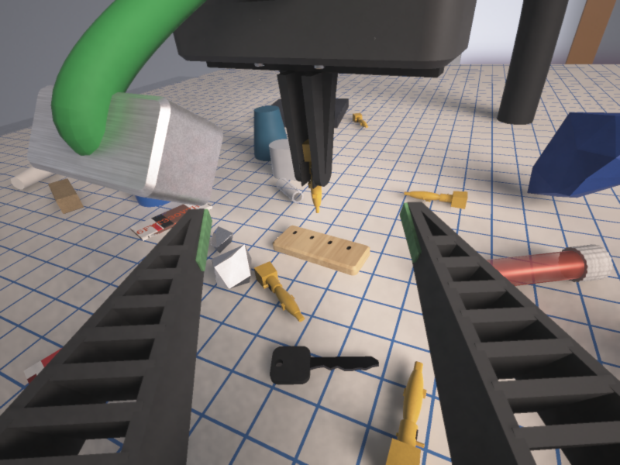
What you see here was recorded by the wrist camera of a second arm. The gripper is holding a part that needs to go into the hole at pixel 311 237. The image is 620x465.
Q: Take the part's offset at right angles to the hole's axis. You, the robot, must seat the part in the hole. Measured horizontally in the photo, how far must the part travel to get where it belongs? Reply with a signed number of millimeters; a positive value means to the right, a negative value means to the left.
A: -5.2 mm

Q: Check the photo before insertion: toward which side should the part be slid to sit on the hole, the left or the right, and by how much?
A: The left, 5.2 mm

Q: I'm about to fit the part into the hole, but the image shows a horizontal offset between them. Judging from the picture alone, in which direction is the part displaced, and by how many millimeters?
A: Right, 5.2 mm.
